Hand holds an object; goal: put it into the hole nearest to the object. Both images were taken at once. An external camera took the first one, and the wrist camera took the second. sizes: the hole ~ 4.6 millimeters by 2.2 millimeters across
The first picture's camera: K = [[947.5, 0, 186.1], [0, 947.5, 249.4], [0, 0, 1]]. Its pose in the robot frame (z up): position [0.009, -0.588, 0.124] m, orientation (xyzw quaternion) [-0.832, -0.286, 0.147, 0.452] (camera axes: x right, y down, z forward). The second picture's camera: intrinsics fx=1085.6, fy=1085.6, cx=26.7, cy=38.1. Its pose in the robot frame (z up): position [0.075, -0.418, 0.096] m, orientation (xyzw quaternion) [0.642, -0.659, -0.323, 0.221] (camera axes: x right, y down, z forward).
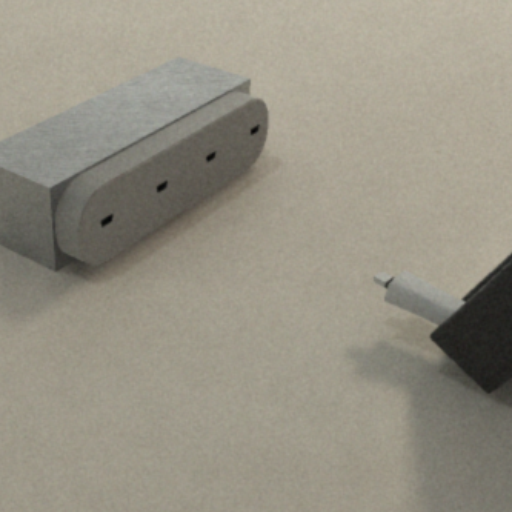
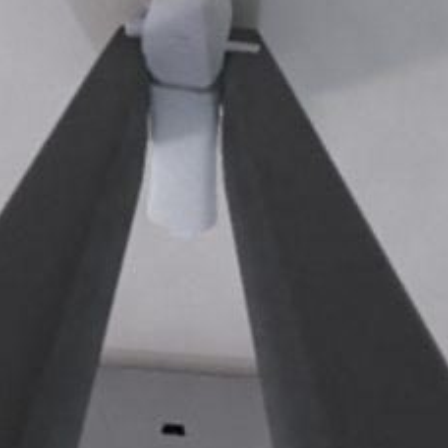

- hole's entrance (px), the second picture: (173, 429)

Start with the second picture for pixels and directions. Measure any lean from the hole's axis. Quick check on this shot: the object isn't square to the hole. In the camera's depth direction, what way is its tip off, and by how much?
Toward the camera, 6°

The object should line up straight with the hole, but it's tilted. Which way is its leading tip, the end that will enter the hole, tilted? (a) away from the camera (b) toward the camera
b

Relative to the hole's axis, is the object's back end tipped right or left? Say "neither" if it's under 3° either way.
neither
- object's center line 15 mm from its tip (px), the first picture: (435, 305)
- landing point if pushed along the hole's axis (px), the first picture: (161, 190)
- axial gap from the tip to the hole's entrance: 62.8 mm
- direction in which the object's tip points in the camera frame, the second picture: [0.07, 0.77, 0.63]
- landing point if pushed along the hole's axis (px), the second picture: (173, 423)

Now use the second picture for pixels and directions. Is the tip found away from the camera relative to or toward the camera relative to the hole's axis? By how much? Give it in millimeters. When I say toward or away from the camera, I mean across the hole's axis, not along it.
away, 1.1 mm
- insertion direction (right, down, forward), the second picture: [0.08, 0.70, 0.71]
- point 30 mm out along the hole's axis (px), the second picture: (176, 350)
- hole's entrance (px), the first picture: (162, 186)

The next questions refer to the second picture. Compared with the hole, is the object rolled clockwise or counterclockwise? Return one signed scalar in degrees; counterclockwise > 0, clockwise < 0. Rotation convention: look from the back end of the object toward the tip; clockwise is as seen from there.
-9

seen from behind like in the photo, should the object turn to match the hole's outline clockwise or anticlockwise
anticlockwise
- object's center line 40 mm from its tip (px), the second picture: (187, 27)
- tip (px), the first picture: (376, 276)
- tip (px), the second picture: (181, 234)
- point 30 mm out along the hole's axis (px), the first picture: (257, 224)

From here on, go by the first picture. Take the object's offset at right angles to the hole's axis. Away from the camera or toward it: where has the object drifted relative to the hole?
Away from it

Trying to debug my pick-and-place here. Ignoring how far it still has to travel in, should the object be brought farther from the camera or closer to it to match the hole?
Closer
